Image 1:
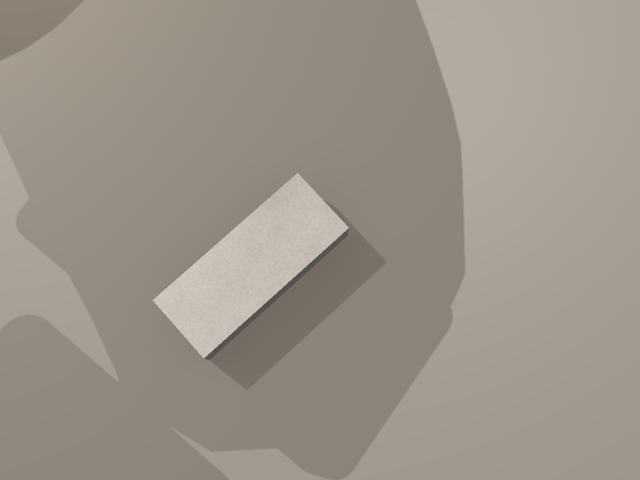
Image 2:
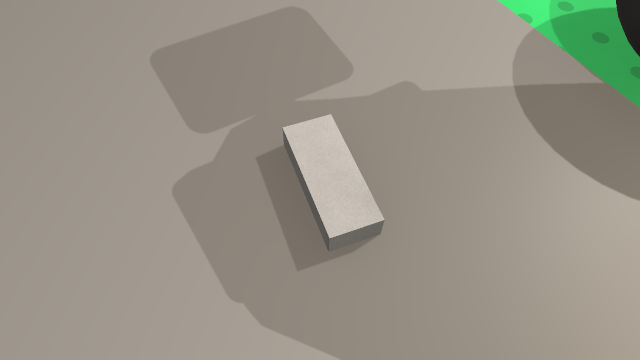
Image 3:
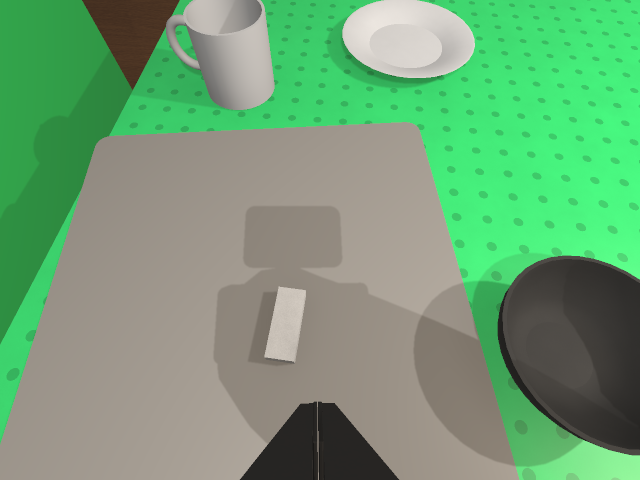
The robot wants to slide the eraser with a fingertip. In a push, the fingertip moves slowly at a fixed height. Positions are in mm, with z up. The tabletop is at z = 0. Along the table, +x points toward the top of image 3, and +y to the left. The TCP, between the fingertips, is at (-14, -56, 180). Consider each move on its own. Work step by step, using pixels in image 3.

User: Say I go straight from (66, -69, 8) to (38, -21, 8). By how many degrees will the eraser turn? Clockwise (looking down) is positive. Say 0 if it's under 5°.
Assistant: Center of mass: (286, 324)
Path: (333, 312) to (273, 348)
Looking along the push, its line passes 12 mm left of the center of mass.
Pushing on the left turns it clockwise.
Answer: 33

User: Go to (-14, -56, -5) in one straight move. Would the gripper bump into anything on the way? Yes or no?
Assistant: Path of the gripper's tip: (317, 426) to (317, 421)
Height above the table: 180 mm to -5 mm
After 178 mm, a finger hits the table at (317, 430).
Answer: Yes
